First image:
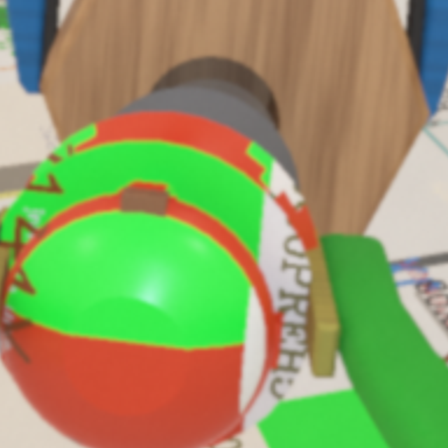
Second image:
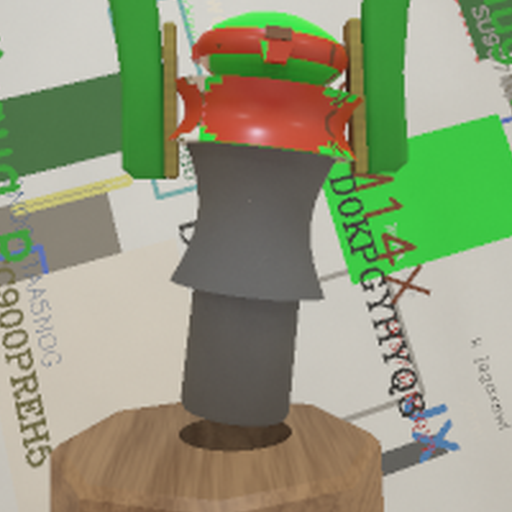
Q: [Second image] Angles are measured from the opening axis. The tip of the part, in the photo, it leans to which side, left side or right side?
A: left

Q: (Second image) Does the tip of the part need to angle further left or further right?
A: Further right

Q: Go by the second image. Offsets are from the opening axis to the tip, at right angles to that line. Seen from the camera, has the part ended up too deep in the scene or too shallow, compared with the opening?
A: Too deep

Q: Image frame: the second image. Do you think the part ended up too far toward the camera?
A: No

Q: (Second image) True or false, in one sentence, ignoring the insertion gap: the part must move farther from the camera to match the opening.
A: False, it must not move farther from the camera.
